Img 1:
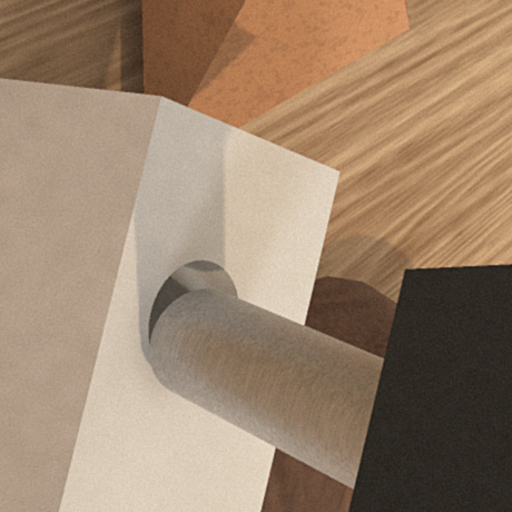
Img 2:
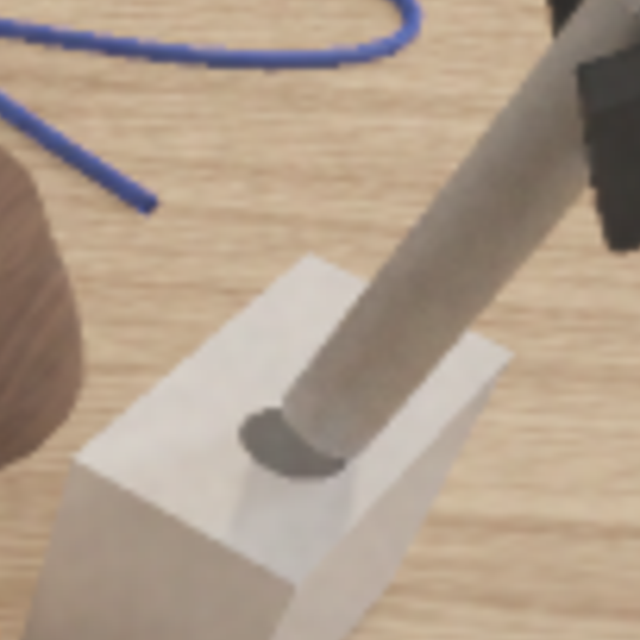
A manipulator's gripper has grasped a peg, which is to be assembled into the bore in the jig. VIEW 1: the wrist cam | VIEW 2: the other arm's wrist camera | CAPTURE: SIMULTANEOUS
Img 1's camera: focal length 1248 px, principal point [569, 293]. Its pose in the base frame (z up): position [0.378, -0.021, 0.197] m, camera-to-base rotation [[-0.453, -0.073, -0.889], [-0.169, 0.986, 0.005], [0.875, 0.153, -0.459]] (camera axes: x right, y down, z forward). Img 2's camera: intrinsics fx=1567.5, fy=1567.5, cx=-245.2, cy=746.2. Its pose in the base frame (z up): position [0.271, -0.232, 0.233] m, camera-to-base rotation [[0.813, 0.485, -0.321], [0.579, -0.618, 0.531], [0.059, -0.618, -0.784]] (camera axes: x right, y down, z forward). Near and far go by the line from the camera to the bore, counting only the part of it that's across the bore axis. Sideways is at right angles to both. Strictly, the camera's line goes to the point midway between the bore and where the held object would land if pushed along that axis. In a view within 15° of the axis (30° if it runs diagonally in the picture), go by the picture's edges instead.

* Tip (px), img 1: [200, 342]
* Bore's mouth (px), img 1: [195, 320]
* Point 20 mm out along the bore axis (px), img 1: [297, 343]
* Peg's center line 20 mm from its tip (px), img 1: [278, 379]
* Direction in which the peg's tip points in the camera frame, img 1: [-0.73, -0.23, 0.64]
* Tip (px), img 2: [324, 422]
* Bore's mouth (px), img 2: [294, 443]
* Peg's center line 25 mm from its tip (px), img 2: [417, 307]
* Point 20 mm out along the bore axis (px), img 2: [335, 346]
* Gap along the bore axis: 4.3 mm
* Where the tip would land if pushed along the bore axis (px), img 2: [316, 442]
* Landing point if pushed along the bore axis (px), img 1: [178, 337]
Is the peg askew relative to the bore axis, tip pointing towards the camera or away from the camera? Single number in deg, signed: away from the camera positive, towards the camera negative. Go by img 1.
+12.0
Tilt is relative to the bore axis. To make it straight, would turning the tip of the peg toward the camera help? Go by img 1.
Yes
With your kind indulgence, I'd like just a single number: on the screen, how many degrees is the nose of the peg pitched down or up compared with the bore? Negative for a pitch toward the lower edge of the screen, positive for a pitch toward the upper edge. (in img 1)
+7.3°
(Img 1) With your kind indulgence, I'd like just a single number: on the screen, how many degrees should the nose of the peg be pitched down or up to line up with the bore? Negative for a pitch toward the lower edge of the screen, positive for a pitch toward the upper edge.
-7.3°
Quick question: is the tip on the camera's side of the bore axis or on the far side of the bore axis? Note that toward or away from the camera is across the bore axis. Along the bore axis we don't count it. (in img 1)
Camera's side
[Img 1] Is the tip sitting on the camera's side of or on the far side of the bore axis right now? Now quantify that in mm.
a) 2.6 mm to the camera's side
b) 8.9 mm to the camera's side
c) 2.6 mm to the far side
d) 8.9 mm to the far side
a
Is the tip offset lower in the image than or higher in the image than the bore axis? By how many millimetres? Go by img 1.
3.0 mm lower
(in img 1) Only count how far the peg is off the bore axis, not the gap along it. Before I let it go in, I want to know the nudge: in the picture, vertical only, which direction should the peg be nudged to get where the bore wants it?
Up
